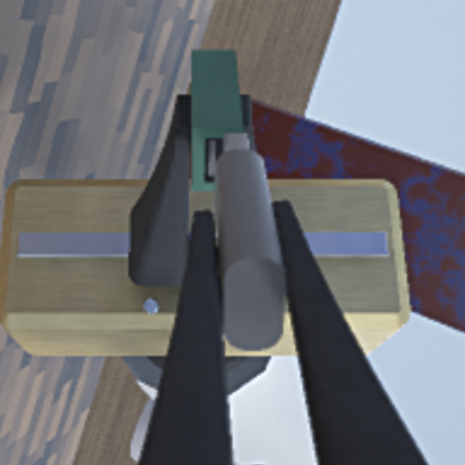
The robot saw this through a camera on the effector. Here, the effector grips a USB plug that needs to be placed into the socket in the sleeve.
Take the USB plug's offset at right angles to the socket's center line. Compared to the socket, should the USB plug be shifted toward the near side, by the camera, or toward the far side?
Toward the far side, 1.7 mm.

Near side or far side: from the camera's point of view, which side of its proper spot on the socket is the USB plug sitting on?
Near side

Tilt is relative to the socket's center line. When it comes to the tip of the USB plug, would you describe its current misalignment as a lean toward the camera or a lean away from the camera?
Away

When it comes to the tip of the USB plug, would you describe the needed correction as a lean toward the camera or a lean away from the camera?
Toward

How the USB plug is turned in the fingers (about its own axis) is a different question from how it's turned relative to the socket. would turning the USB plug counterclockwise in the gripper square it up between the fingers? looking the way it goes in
yes

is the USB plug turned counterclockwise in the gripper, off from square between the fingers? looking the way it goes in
no

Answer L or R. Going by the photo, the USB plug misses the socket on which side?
R

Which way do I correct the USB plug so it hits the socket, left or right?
left
